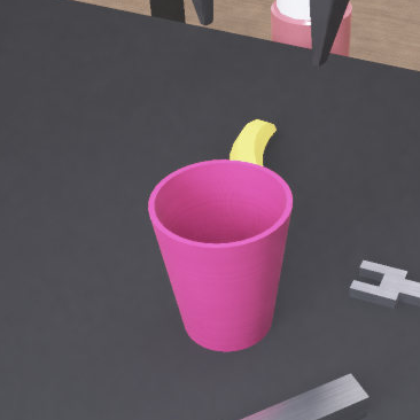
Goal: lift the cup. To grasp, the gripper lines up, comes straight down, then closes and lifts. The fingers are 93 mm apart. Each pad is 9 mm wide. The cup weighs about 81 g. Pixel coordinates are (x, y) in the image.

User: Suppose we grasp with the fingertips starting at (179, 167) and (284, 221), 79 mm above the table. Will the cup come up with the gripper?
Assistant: No
